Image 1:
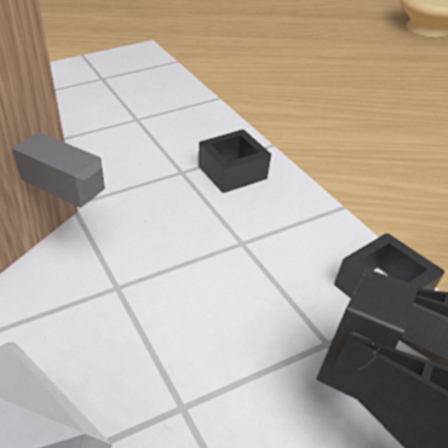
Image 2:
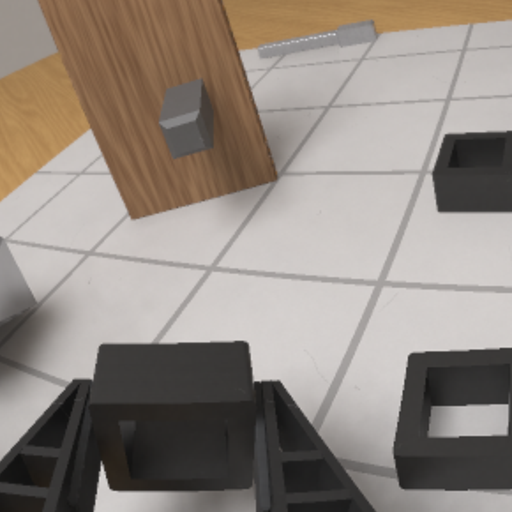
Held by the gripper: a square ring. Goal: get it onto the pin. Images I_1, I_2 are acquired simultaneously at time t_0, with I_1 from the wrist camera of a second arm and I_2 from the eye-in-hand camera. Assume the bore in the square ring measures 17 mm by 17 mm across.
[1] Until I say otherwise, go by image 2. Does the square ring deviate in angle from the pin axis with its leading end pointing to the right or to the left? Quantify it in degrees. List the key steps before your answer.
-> Leading end at (177, 391)
10 mm back along its center line: (176, 434)
If it were straight, that would be at (174, 434)
The difference has a component of 2.3 px to the right
At about 5.91 px/mm, that's 2.3 / 5.91 = 0.4 mm
Its tail end leans asin(0.4 / 10) = 2° that way, so its leading end points to the left
Answer: left, 2°
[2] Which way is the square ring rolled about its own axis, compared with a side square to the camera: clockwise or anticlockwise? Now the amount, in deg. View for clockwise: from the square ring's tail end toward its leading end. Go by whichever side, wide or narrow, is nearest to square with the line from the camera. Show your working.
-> Across its leading end, its midline runs from (107, 391) to (247, 389)
Square to the camera, that would run from (106, 388) to (247, 392)
So it's rolled about 4° anticlockwise
Answer: anticlockwise, 4°
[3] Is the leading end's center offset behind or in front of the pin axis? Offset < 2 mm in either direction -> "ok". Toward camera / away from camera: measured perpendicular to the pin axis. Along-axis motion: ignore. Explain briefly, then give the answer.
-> Image 2: leading end at (177, 391), pin at (185, 138)
Image 1: leading end at (341, 322), pin at (95, 184)
Let g be the gap along the axis, d the offset away from image 2's camera, and s the offset to the right in image 2
s ≈ 3.4 mm
In image 2 it looks 45.9 mm out along the axis: 0.42 g + 0.91 d - 0.02 s = 45.9
In image 1 it looks 77.1 mm out along the axis: 0.82 g + 0.22 d + 0.53 s = 77.1
Solving: g = 89.3 mm, d = 9.3 mm
Answer: behind
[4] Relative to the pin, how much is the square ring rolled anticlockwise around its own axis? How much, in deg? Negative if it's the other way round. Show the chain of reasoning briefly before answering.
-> Across its leading end, its midline runs from (107, 391) to (247, 389)
Matched to the pin, that would run from (112, 404) to (245, 375)
So it's rolled about 17° clockwise
Answer: -17
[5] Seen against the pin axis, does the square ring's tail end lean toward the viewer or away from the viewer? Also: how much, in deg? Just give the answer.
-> toward, 1°
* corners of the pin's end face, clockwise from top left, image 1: (84, 180), (102, 166), (105, 188), (88, 202)
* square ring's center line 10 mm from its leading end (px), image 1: (377, 338)
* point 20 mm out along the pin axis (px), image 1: (142, 205)
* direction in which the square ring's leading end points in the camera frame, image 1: [-0.84, -0.38, 0.39]
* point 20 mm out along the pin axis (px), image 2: (182, 168)
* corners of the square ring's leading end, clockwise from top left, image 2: (97, 342), (249, 339), (246, 431), (115, 433)
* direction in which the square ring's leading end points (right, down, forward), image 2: [-0.04, -0.40, 0.92]
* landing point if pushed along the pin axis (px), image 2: (194, 166)
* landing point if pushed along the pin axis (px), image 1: (97, 208)
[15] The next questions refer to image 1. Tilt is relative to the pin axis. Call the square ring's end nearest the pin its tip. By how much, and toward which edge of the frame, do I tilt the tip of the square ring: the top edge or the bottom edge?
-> 2° toward the top edge
